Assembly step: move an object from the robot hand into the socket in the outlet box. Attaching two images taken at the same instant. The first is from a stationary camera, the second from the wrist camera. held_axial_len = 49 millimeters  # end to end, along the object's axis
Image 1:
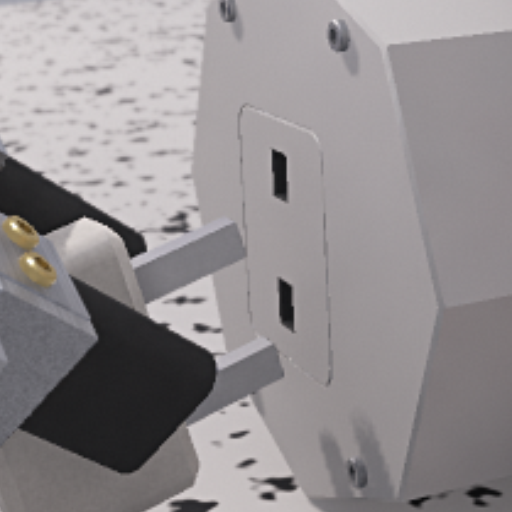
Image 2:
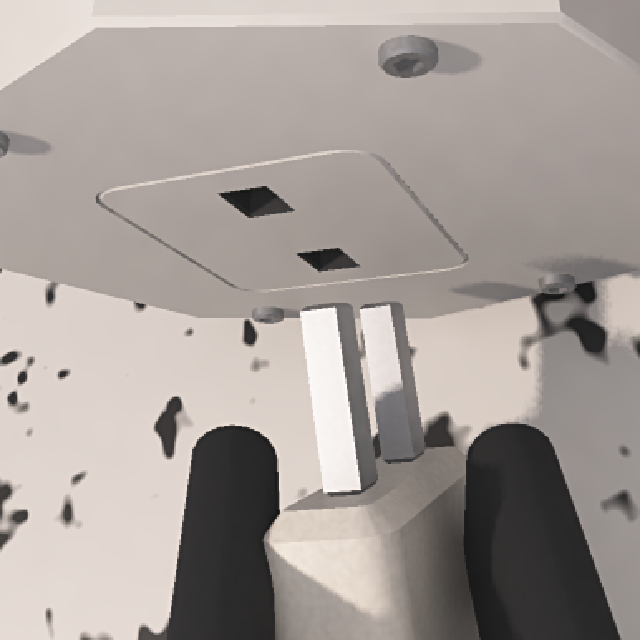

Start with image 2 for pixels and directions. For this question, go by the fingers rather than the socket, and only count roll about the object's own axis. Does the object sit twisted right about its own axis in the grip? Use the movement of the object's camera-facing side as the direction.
No
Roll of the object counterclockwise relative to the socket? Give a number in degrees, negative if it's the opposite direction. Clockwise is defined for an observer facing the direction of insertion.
-1
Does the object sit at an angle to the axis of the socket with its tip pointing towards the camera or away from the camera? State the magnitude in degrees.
Towards, 13°
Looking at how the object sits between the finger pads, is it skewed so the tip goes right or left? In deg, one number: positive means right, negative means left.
-6
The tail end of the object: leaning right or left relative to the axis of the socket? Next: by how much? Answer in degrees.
Right, 7°
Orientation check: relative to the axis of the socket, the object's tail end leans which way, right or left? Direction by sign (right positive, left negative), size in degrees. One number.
7
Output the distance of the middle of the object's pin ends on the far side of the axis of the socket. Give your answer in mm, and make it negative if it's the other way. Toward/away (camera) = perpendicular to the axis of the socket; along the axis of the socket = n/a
4.7
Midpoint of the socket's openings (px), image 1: (282, 240)
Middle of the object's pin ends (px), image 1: (256, 296)
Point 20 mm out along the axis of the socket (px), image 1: (168, 260)
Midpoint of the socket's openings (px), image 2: (295, 233)
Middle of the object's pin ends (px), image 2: (355, 303)
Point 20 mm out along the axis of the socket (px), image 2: (296, 409)
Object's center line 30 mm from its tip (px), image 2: (397, 582)
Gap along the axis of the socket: 7.2 mm
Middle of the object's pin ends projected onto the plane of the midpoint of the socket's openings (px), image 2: (353, 245)
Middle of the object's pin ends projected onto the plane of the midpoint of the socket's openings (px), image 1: (297, 288)
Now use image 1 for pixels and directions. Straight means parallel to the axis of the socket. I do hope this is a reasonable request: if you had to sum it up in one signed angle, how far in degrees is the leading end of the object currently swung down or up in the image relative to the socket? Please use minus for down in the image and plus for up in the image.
+15°
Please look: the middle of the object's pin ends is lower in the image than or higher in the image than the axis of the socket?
Lower
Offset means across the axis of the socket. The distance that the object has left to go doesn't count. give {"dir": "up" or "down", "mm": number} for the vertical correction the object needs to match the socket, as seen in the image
{"dir": "up", "mm": 8.1}
